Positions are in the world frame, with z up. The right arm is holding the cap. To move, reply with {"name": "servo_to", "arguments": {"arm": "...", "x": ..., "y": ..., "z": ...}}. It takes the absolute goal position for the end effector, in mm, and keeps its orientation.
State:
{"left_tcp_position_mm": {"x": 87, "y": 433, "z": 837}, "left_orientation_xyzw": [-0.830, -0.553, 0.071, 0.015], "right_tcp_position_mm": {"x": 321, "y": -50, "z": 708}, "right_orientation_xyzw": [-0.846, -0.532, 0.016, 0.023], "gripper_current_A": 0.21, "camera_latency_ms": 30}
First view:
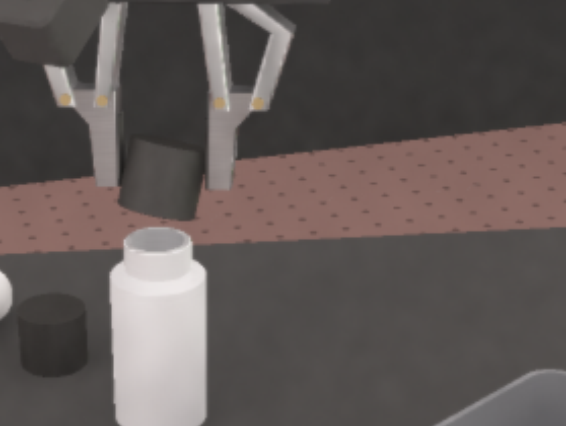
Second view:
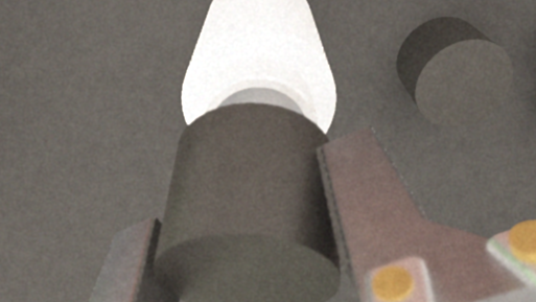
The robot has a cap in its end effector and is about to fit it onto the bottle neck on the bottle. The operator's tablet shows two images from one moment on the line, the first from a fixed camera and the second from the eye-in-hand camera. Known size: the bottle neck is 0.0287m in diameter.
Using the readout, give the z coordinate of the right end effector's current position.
708
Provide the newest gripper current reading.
0.21 A
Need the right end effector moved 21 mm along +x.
{"name": "servo_to", "arguments": {"arm": "right", "x": 342, "y": -50, "z": 708}}
